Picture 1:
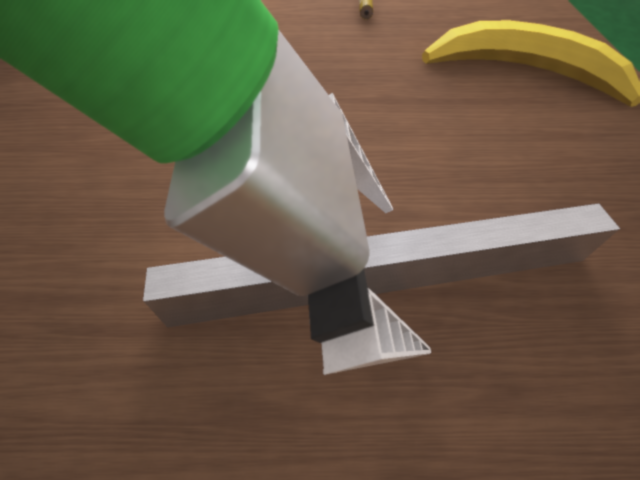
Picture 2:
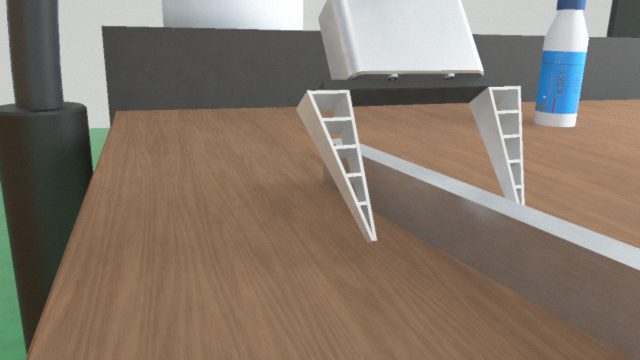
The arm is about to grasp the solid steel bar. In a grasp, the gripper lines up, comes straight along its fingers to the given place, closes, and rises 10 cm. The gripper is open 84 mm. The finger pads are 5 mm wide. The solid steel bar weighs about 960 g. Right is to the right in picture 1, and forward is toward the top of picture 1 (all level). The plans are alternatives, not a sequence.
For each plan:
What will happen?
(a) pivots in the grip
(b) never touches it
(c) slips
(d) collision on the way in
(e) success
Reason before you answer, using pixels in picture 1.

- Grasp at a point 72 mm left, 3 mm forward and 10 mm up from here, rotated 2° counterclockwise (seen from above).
Open fingertips: (266, 196) and (273, 334)
Their height above the table: 18 mm
Way in: clear.
The fingers overlap it by 17 mm from their tips.
Width at the pads: 17 mm
Once gripped, the pads press on it head-on.
Weight: about 960 g
Center of mass: (388, 264)
That's more twist than the pads can resist.
Answer: a

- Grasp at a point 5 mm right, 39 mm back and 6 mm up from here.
Open fingertips: (409, 261) and (458, 443)
Their height above the table: 14 mm
Way in: a finger hits the solid steel bar at (387, 243).
Answer: d

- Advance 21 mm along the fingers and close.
Open fingertips: (403, 227) and (439, 357)
Their height above the table: -9 mm
Way in: a finger hits the table at (391, 218).
Answer: d
